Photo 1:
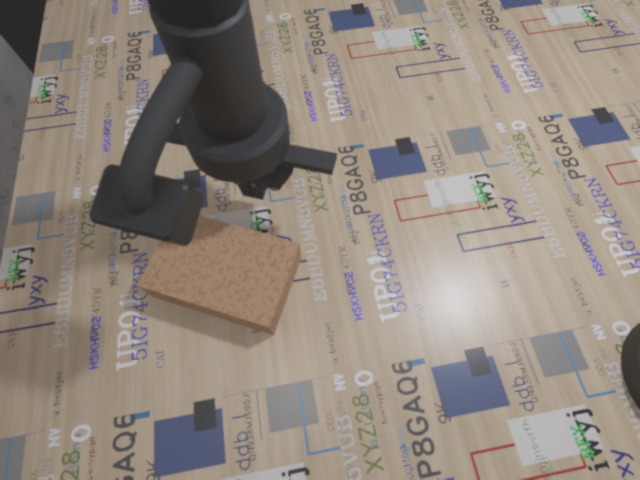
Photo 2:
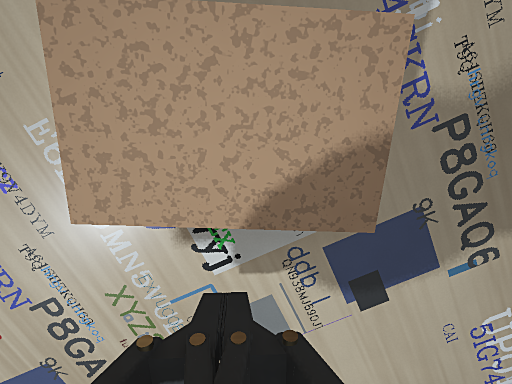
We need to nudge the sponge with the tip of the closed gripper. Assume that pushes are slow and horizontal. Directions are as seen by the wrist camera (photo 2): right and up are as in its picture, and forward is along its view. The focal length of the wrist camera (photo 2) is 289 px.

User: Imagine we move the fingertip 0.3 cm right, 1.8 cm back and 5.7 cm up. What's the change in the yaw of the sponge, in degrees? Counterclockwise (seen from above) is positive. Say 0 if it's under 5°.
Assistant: 0
